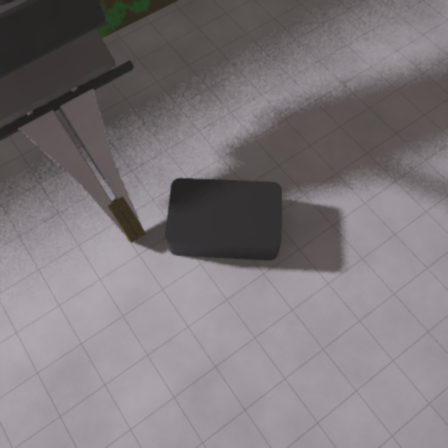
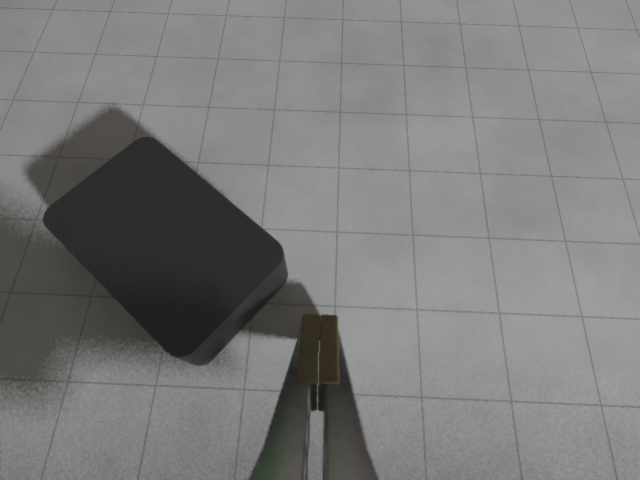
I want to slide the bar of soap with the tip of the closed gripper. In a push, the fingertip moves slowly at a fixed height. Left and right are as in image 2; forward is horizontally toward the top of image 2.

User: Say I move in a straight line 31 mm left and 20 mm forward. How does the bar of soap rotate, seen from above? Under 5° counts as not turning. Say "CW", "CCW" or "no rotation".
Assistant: no rotation
